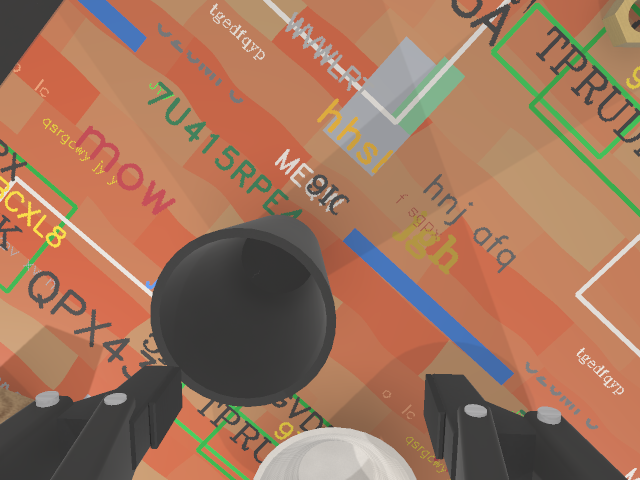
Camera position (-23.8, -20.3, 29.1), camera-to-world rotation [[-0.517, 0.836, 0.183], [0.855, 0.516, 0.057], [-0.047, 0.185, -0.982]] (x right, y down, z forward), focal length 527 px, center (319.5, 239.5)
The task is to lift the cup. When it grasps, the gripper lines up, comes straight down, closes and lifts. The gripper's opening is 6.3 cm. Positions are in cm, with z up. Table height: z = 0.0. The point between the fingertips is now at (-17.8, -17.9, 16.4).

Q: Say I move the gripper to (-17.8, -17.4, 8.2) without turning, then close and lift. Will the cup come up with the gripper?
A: Yes

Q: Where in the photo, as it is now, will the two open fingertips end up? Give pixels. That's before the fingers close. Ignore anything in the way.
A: (253, 301) and (406, 304)

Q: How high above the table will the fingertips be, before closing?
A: 8.2 cm
